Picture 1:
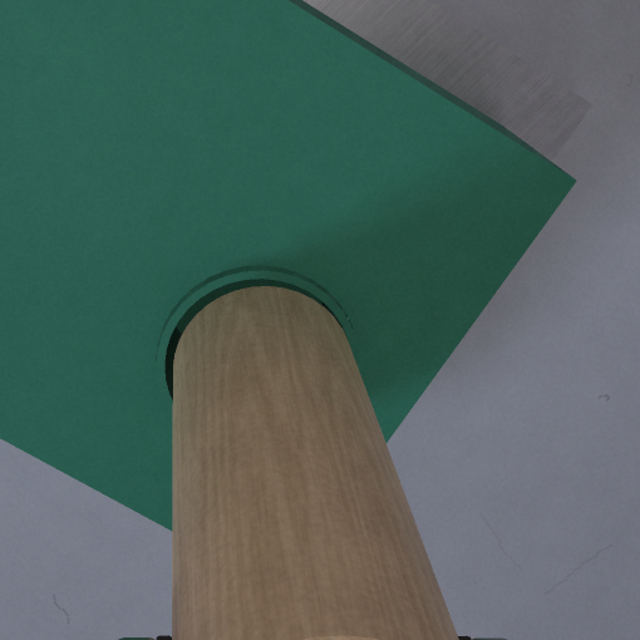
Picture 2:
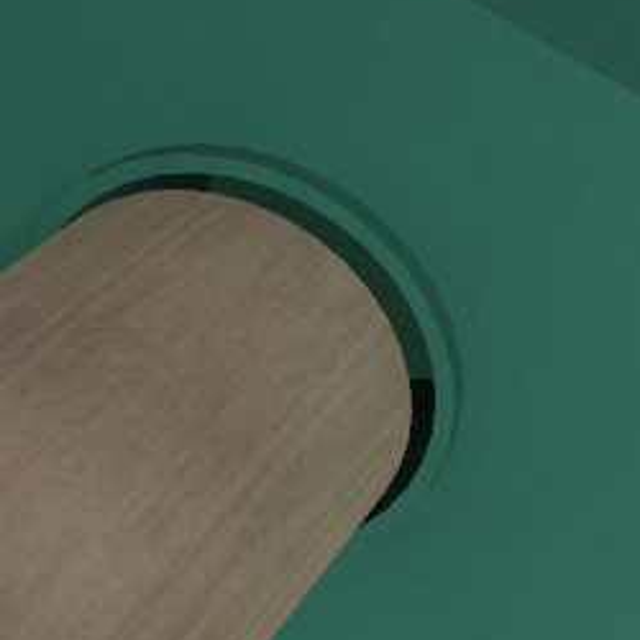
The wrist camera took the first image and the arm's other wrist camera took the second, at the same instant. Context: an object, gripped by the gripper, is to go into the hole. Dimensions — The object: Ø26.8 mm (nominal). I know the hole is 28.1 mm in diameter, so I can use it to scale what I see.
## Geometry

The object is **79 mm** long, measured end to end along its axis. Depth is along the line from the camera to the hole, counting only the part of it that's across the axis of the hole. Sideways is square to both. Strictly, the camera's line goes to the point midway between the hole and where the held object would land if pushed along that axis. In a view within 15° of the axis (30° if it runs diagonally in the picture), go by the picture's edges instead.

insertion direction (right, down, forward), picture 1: [0.00, -0.26, 0.97]
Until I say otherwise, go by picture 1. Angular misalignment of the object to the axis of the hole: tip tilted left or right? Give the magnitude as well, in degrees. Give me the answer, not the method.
0°
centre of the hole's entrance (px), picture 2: (234, 367)
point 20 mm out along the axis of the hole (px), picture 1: (268, 428)
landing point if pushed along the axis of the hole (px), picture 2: (225, 369)
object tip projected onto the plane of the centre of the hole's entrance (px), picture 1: (262, 366)
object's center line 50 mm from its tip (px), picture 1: (297, 569)
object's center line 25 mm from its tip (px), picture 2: (60, 529)
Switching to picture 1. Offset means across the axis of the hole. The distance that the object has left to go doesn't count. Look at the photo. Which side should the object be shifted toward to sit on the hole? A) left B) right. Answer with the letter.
A
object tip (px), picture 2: (217, 377)
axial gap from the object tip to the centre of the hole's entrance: 1.5 mm
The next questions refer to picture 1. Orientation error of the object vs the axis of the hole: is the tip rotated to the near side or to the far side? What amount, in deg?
0°
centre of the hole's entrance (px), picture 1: (258, 366)
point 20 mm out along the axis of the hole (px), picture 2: (115, 486)
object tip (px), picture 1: (262, 370)
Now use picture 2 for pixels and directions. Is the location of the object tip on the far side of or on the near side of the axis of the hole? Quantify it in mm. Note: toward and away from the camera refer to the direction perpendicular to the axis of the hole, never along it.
far side, 0.5 mm
